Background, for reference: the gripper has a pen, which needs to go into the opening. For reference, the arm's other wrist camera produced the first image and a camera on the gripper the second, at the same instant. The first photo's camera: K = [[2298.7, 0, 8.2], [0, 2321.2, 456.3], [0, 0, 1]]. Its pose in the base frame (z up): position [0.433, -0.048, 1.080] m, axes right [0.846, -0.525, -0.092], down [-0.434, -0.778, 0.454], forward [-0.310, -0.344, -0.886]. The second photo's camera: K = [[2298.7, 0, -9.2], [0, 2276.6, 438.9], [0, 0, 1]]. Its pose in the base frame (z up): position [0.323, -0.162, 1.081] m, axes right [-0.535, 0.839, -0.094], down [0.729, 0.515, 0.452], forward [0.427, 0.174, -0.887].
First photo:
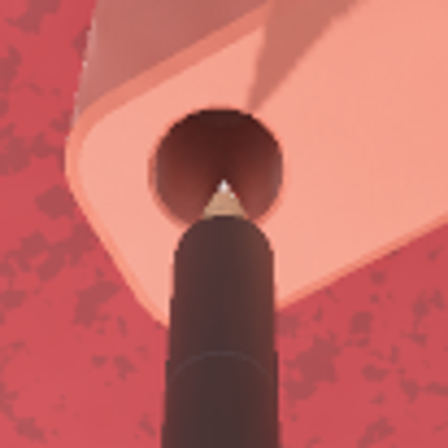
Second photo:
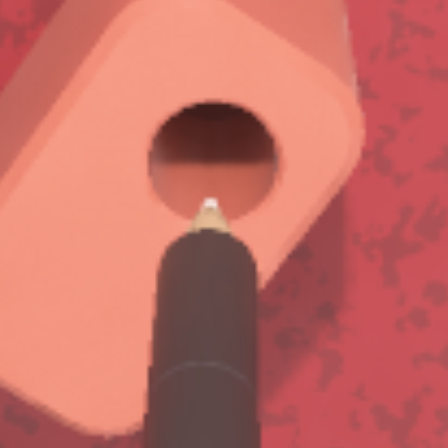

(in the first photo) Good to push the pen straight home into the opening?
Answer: Yes. It's lined up and straight, so push it straight in.
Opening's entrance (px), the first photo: [218, 172]
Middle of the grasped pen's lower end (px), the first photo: [225, 187]
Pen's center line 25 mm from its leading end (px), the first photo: [223, 288]
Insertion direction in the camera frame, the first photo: [0.09, -0.45, 0.89]
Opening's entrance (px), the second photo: [212, 165]
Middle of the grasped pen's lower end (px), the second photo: [210, 202]
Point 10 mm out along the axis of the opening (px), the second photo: [211, 200]
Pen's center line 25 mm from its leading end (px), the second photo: [206, 300]
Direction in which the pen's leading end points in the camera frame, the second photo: [0.10, -0.45, 0.89]
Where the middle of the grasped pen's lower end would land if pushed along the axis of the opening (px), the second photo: [210, 177]
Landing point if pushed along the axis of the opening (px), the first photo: [225, 162]
